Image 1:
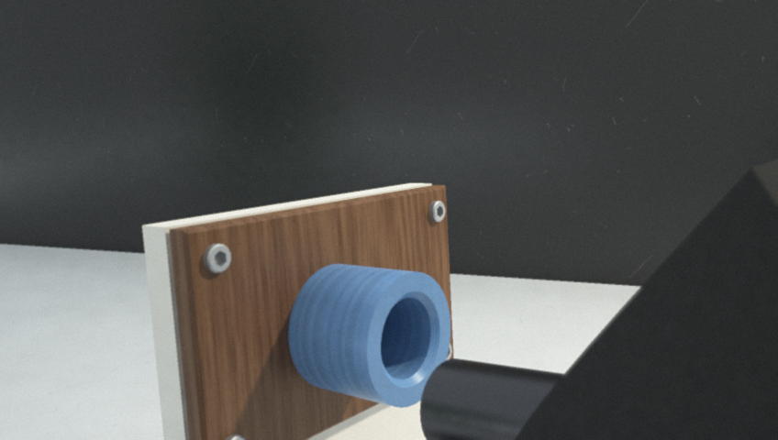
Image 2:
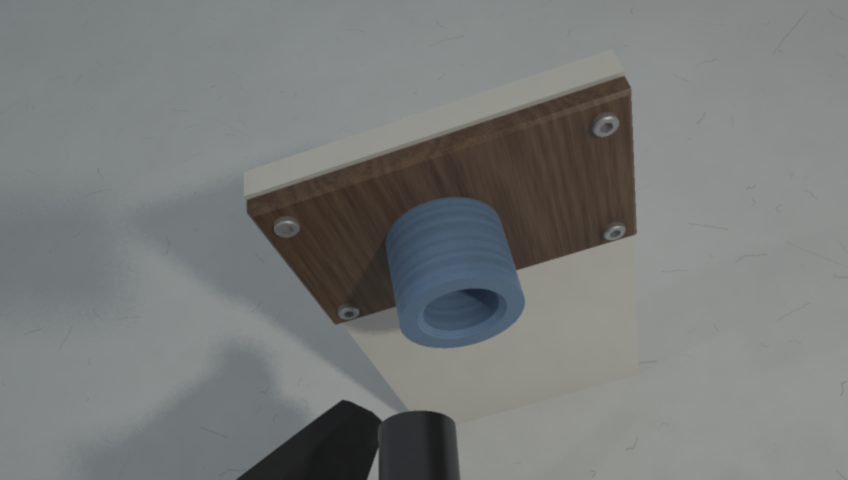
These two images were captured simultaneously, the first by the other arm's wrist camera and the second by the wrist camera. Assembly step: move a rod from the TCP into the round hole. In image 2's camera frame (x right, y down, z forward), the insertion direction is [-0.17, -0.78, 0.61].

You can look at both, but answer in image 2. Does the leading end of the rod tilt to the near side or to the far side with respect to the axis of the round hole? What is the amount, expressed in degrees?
far side, 4 deg
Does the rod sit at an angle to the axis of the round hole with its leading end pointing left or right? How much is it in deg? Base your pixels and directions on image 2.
right, 6 deg
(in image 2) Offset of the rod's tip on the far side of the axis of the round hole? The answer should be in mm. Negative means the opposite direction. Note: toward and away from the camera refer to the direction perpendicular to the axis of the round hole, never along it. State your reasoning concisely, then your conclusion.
Image 2: leading end at (417, 428), round hole at (462, 314)
Image 1: leading end at (451, 405), round hole at (411, 339)
Let g be the gap along the axis, d the offset away from image 2's camera, and s the offset to the right in image 2
s ≈ -12.6 mm
In image 2 it looks 18.3 mm out along the axis: 0.86 g + 0.52 d + 0.03 s = 18.3
In image 1 it looks 8.8 mm across the axis (down is positive): 0.98 d - 0.2 s = 8.8
Solving: g = 17.8 mm, d = 6.4 mm
So: 6.4
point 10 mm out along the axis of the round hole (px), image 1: (457, 347)
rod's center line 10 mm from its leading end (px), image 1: (504, 416)
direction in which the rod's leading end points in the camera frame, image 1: [-0.69, 0.03, 0.72]
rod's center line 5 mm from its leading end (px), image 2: (418, 454)
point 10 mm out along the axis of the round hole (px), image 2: (473, 360)
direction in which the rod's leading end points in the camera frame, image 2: [-0.05, -0.76, 0.65]
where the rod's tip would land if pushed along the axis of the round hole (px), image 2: (402, 344)
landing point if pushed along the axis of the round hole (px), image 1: (364, 384)
